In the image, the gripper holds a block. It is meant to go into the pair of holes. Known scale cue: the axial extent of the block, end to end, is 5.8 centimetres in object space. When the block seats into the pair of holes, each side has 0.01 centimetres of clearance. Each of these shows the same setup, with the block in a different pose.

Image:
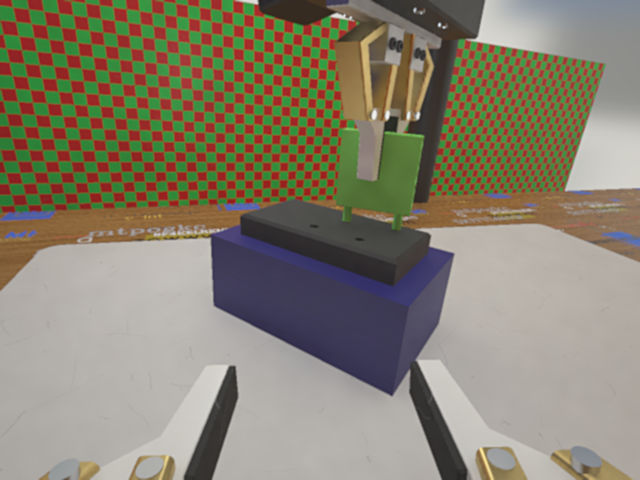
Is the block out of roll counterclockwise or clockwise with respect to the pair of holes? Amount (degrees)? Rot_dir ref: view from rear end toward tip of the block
counterclockwise, 15 degrees

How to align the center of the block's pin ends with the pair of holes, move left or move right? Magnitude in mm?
left, 21 mm

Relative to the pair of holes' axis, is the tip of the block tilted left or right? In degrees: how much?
0 degrees

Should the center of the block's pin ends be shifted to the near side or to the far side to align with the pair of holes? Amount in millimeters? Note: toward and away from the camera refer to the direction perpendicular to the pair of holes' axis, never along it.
near side, 15 mm

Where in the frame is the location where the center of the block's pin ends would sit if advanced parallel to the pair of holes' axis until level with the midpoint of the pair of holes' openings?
[370, 228]

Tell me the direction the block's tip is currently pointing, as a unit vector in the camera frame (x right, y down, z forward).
[-0.07, 0.93, 0.36]

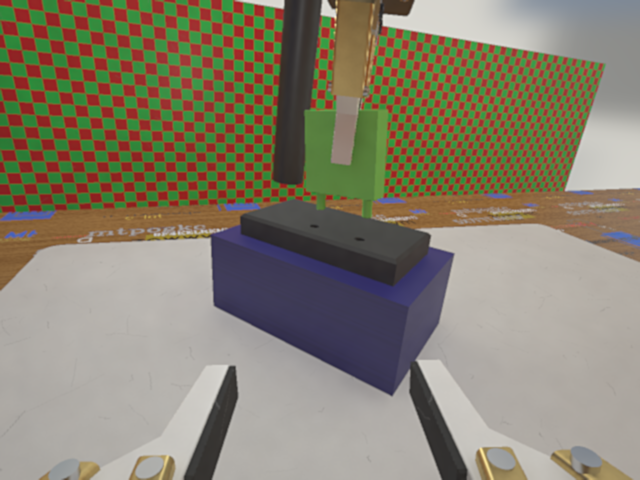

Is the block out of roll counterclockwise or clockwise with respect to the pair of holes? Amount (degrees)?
clockwise, 3 degrees

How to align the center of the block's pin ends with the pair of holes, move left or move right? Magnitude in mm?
left, 3 mm

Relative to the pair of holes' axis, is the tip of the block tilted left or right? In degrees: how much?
right, 4 degrees

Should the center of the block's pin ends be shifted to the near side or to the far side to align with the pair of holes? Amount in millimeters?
far side, 1 mm

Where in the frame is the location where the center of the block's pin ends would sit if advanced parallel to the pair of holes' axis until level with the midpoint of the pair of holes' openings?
[340, 233]

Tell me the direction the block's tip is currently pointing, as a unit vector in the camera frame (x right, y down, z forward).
[0.00, 0.94, 0.33]
